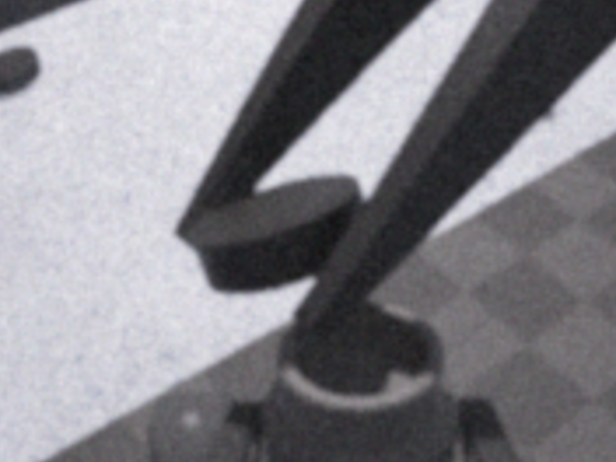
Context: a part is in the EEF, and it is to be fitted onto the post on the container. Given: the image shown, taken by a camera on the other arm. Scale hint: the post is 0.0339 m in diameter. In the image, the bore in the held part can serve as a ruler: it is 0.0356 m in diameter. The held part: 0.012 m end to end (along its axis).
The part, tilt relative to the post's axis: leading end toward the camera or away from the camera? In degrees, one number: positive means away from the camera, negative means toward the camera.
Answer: -14
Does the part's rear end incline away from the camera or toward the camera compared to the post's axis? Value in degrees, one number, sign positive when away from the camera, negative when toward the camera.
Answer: +14
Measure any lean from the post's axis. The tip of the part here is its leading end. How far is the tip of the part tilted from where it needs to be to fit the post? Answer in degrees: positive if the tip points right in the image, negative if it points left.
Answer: +15°
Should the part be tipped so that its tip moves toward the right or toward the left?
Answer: Its tip should move toward the left.
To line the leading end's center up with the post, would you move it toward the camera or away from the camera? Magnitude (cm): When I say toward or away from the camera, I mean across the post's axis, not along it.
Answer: Toward, 2.47 cm
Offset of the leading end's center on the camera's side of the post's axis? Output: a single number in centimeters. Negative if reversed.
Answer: -2.47
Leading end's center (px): (290, 255)
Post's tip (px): (360, 349)
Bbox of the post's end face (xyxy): [279, 301, 441, 406]
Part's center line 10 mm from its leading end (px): (275, 213)
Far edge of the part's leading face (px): (296, 226)
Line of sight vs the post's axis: 49 degrees
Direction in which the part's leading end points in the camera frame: [0.27, 0.90, 0.34]
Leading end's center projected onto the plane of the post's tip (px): (291, 280)
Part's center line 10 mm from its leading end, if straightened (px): (287, 216)
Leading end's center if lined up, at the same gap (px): (359, 323)
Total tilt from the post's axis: 20 degrees
